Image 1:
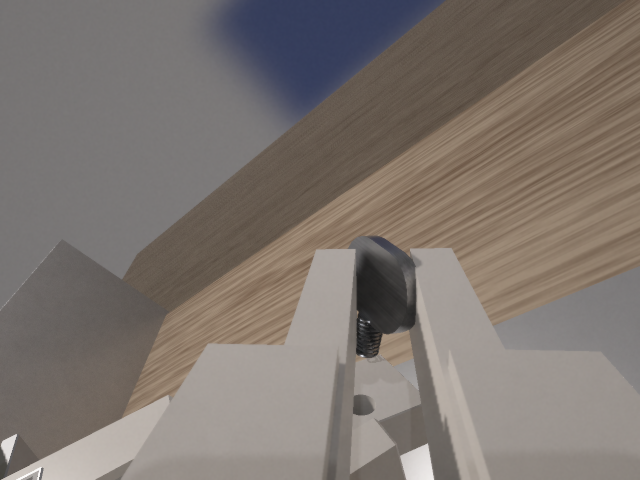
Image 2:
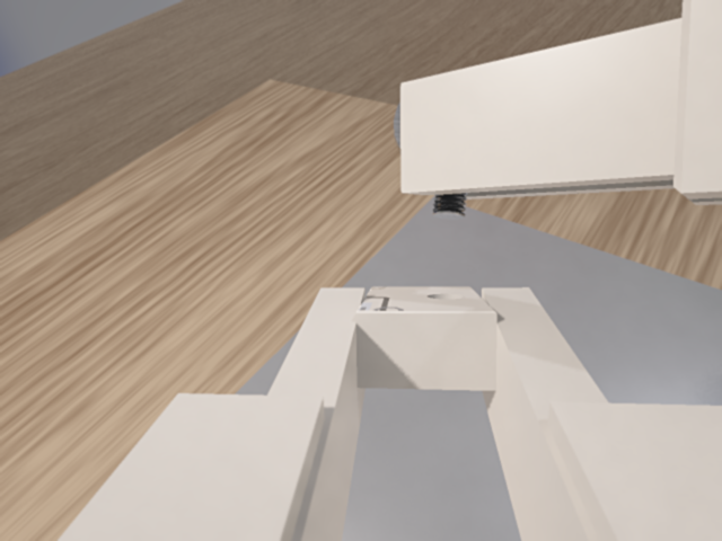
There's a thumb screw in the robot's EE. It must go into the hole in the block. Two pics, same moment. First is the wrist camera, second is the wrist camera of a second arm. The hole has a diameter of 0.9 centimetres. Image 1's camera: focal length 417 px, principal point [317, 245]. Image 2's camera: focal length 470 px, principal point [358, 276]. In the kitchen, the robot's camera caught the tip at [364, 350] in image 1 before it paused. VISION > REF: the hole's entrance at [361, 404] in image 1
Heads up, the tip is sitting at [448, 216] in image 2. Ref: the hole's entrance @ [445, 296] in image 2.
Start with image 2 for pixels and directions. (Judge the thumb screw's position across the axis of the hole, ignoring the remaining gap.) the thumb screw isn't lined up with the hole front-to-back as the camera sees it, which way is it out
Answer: back, away from the camera
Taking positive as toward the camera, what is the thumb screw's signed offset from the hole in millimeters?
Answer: -1.2 mm
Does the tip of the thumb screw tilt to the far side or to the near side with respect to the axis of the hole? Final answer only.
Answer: Near side
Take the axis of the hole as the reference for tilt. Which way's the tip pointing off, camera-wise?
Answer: Toward the camera.
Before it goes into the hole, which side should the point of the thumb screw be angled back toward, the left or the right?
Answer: It should be angled back toward the right.
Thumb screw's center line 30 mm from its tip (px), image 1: [385, 253]
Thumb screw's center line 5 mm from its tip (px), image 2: [450, 195]
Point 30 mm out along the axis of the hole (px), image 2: [446, 169]
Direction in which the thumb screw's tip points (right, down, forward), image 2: [-0.10, 0.99, -0.05]
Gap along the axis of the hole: 19.0 mm
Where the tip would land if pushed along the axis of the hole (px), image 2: [448, 295]
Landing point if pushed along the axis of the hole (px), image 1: [365, 404]
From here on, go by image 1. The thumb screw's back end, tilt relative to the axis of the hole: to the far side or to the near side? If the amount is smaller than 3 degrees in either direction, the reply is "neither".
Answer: neither
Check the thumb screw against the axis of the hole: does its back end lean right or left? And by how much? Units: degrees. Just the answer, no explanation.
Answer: Right, 11 degrees
